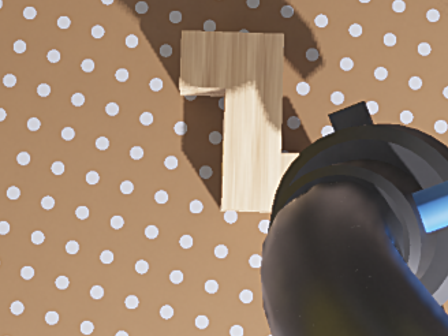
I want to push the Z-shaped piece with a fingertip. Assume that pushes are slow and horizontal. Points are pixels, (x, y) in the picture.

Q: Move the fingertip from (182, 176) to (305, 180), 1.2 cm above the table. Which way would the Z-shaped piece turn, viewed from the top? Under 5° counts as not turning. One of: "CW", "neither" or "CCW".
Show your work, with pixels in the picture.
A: In the picture, it goes mostly right.
The center of mass is at (251, 124).
The push's line passes below the center of mass.
Pushing right, below the center of mass, turns it counterclockwise.
Answer: CCW
